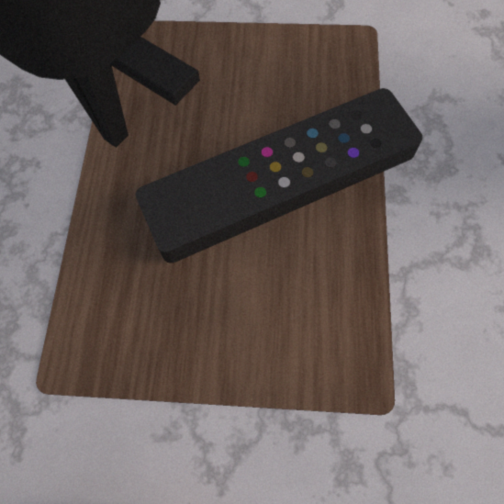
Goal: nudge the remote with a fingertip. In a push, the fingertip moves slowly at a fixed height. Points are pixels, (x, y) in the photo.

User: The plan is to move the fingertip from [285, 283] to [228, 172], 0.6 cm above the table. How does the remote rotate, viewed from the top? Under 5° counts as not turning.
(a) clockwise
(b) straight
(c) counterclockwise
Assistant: a
